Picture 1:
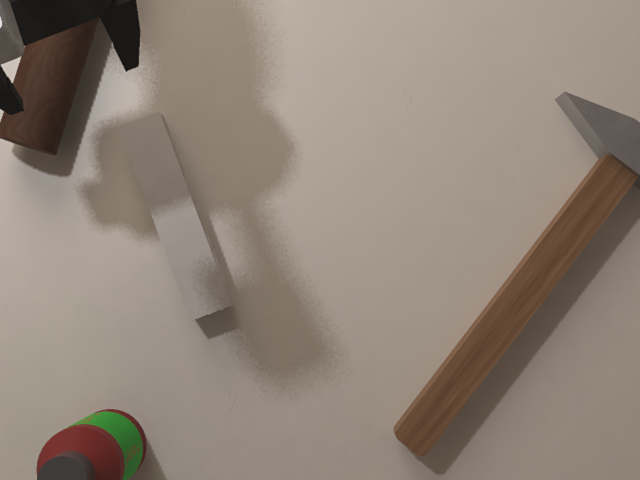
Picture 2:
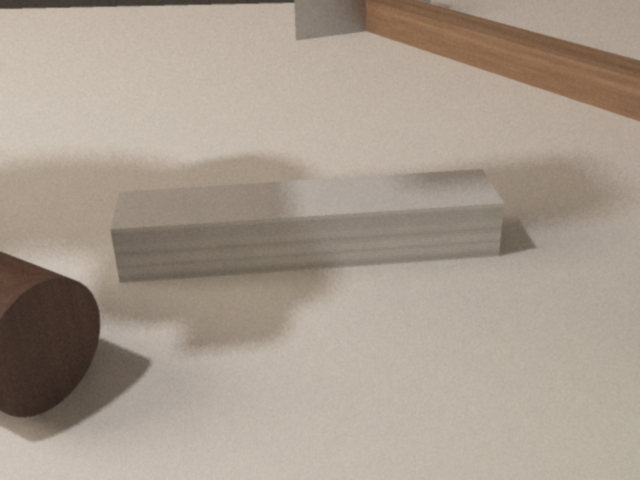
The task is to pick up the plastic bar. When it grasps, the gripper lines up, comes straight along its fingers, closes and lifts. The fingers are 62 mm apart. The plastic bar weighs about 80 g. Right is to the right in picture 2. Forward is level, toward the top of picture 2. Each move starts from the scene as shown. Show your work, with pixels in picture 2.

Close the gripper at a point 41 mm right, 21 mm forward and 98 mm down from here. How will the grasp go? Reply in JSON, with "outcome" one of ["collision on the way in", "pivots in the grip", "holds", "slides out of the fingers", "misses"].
Open fingertips: (211, 179) and (208, 261)
Their height above the table: 17 mm
Way in: clear.
The fingers overlap it by 11 mm from their tips.
Width at the pads: 28 mm
Once gripped, the pads press on it head-on.
Weight: about 80 g
Center of mass: (308, 223)
The pads can hold that.
Answer: {"outcome": "holds"}

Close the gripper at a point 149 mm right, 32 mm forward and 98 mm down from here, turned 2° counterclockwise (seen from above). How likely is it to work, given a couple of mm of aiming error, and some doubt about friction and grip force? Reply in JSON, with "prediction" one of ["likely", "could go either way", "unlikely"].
Open fingertips: (476, 161) and (532, 235)
Their height above the table: 18 mm
Way in: clear.
The fingers overlap it by 10 mm from their tips.
Width at the pads: 28 mm
Once gripped, the pads press on it head-on.
Weight: about 80 g
Center of mass: (308, 223)
The pads can hold that.
Answer: {"prediction": "likely"}

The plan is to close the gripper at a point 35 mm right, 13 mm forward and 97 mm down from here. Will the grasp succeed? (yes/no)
Open fingertips: (192, 187) and (185, 273)
Their height above the table: 18 mm
Way in: clear.
The fingers overlap it by 10 mm from their tips.
Width at the pads: 29 mm
Once gripped, the pads press on it head-on.
Weight: about 80 g
Center of mass: (308, 223)
The pads can hold that.
Answer: yes

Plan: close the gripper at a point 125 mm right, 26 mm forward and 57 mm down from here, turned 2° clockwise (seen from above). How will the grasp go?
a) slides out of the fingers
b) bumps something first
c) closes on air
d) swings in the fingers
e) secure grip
Open fingertips: (427, 71) and (463, 136)
Their height above the table: 58 mm
Way in: clear.
Between the pads: nothing. They close 50 mm to the side of it.
Answer: c

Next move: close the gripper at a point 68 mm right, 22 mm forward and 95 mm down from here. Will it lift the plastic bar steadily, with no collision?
Open fingertips: (277, 170) and (289, 250)
Their height above the table: 20 mm
Way in: clear.
The fingers overlap it by 7 mm from their tips.
Width at the pads: 28 mm
Once gripped, the pads press on it head-on.
Weight: about 80 g
Center of mass: (308, 223)
The pads can hold that.
Answer: Yes.
